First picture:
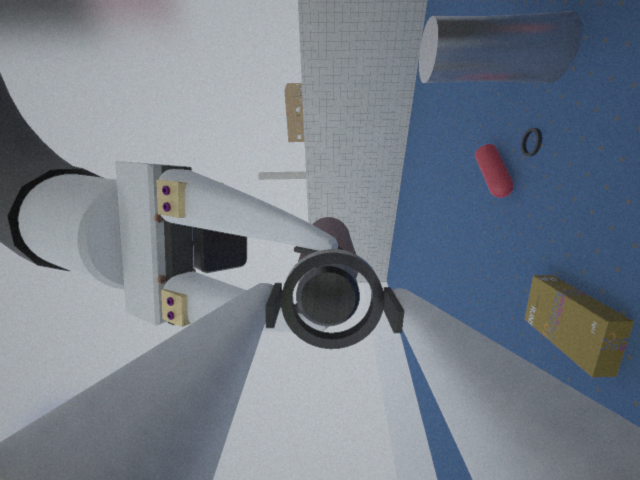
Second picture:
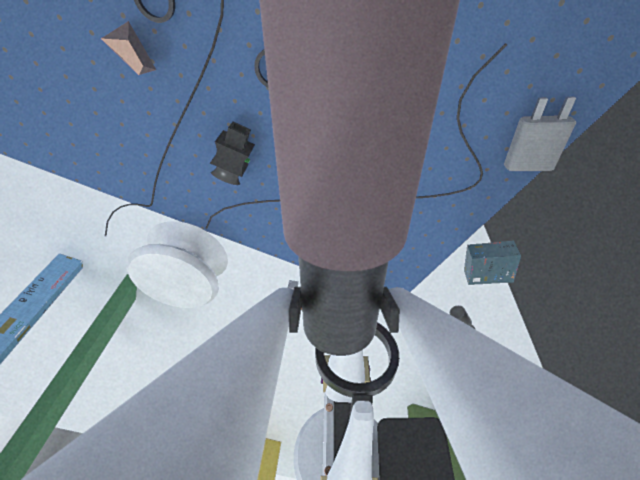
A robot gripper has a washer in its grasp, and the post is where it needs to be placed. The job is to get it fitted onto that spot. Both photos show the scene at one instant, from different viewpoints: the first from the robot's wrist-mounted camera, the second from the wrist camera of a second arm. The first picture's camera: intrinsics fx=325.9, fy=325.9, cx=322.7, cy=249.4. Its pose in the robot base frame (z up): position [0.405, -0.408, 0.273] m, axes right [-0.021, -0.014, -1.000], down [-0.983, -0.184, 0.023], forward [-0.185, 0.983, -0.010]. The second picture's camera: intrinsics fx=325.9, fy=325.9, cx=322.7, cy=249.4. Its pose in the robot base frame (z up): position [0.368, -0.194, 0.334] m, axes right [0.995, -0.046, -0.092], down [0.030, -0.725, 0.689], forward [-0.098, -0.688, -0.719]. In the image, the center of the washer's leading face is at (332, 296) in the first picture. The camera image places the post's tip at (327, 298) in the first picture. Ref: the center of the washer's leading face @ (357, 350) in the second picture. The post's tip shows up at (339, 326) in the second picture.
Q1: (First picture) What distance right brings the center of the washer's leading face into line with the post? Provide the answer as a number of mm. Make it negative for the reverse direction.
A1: -1.5
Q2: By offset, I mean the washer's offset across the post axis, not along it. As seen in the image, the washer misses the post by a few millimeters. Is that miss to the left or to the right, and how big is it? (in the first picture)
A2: To the right, 1.5 mm
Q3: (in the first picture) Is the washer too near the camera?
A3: Yes
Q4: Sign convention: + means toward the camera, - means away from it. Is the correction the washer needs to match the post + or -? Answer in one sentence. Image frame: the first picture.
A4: The correction is -.
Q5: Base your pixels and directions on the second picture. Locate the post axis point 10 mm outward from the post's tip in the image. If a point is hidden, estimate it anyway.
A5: (338, 342)
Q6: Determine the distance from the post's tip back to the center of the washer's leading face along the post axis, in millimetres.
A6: 16.7 mm
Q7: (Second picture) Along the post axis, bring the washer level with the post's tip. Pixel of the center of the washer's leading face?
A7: (360, 324)
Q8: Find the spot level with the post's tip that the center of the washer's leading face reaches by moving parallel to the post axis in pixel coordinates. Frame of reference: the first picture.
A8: (331, 280)
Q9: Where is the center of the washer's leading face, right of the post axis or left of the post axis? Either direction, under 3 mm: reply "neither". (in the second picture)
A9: Right
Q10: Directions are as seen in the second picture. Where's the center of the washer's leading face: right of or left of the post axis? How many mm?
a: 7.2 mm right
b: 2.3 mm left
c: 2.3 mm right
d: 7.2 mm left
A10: a
